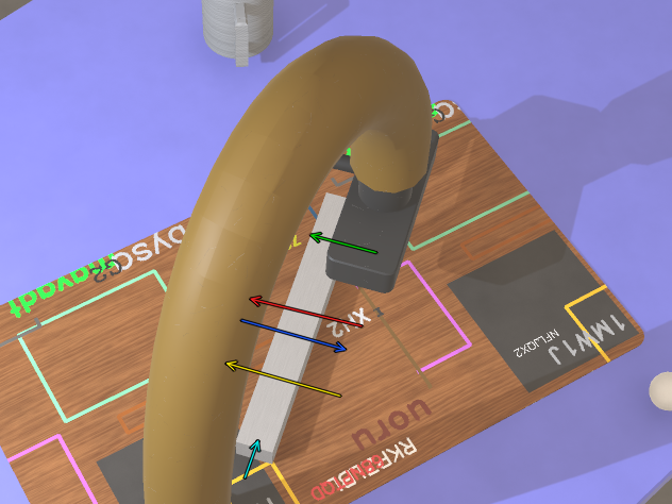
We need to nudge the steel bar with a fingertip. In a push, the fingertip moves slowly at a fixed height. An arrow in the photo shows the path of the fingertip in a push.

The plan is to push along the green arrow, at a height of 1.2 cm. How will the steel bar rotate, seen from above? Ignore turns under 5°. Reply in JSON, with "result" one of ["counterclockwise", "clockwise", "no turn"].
{"result": "counterclockwise"}
